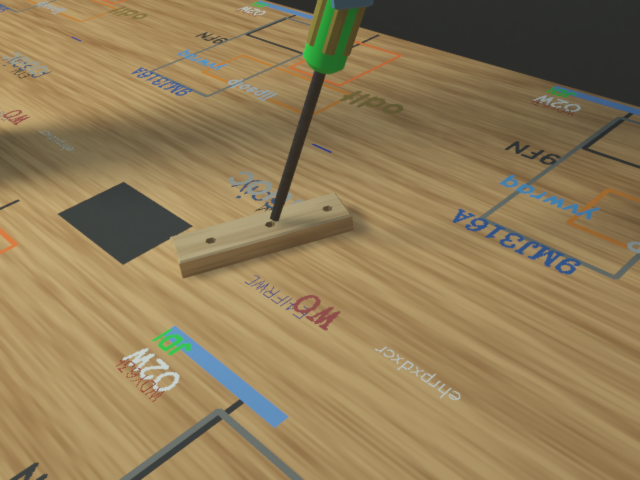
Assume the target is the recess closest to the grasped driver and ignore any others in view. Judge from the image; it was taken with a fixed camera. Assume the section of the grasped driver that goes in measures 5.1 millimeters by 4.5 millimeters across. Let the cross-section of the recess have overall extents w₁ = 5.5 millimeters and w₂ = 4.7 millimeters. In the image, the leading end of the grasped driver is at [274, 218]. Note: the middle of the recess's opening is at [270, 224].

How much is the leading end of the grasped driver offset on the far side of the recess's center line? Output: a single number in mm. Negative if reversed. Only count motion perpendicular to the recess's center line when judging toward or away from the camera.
0.6
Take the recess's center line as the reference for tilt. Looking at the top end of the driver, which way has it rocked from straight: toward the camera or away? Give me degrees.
Toward the camera, 5°
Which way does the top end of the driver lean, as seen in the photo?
Right
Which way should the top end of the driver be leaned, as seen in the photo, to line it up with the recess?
Left
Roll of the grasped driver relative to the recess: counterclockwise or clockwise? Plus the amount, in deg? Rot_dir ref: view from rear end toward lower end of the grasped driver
Unclear from this view: probably between 22° clockwise and 17° counterclockwise. I'd look again from closer, or from another side.
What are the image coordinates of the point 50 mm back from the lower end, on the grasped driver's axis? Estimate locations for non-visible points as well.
[301, 130]
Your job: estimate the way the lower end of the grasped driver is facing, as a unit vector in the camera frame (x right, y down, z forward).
[-0.28, 0.75, 0.59]
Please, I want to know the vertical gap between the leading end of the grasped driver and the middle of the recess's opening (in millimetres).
2.5 mm
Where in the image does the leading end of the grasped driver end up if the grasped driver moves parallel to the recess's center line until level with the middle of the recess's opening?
[275, 222]
